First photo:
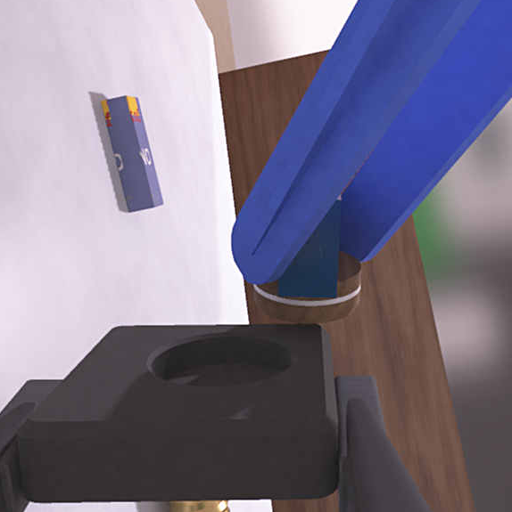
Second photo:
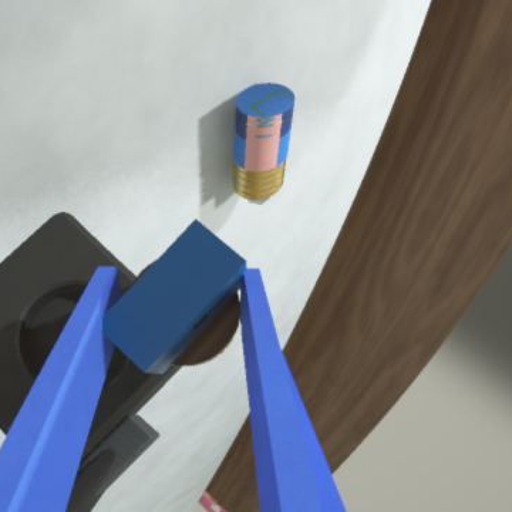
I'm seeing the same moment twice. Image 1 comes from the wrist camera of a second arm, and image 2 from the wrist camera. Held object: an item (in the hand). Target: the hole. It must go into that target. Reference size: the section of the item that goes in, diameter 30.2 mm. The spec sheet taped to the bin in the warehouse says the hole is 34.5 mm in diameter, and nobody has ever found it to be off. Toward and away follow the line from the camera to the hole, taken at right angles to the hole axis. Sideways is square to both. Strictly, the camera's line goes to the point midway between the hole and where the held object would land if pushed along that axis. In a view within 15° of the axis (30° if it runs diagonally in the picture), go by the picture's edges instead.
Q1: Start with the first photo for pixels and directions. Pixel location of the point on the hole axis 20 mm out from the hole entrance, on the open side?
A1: (220, 277)
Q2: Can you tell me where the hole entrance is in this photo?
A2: (223, 356)
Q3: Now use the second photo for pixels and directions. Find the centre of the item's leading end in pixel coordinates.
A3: (187, 313)
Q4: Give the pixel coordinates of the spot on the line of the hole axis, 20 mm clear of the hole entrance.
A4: (54, 321)
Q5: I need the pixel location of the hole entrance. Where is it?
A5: (72, 337)
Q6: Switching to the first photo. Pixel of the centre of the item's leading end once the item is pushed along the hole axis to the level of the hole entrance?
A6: (306, 320)
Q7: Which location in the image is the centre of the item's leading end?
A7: (306, 301)
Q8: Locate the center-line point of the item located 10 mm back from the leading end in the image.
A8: (307, 269)
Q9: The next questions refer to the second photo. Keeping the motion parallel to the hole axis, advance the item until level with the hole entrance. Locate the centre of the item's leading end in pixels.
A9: (187, 318)
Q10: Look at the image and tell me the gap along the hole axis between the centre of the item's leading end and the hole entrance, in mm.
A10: 5.6
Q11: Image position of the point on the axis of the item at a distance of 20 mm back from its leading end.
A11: (178, 303)
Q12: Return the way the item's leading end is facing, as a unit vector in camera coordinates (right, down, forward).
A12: [0.06, 0.43, 0.90]
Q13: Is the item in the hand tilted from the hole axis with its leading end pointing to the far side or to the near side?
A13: Far side
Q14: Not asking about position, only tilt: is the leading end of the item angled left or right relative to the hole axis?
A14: Right
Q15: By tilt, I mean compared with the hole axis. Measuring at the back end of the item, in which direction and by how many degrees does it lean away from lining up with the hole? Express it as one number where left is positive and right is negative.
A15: +7°
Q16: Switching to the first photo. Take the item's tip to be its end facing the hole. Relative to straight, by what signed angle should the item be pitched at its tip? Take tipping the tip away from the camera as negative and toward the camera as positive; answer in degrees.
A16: +8°
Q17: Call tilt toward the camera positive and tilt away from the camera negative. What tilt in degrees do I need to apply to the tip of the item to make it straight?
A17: +8°
